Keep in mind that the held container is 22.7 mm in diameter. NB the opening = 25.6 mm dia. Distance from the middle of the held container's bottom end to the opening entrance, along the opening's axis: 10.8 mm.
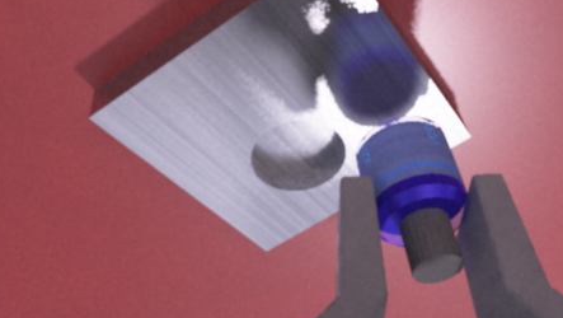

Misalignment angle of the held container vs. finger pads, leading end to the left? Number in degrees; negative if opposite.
+6
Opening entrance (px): (299, 157)
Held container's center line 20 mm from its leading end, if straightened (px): (418, 201)
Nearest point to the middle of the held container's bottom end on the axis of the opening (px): (303, 185)
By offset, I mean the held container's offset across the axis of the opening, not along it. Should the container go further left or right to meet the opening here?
left
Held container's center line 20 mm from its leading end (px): (418, 206)
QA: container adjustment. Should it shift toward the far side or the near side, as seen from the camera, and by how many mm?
Far side, 7 mm
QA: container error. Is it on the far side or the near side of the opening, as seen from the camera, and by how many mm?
Near side, 7 mm
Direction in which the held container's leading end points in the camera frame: [-0.18, -0.74, 0.64]
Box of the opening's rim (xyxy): [250, 120, 346, 190]
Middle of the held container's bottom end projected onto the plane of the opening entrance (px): (389, 115)
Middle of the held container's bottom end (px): (398, 143)
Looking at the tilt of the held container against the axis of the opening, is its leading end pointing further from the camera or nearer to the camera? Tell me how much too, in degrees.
5 degrees nearer
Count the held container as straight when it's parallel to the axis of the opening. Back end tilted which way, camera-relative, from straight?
Away from the camera.
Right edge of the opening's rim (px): (345, 145)
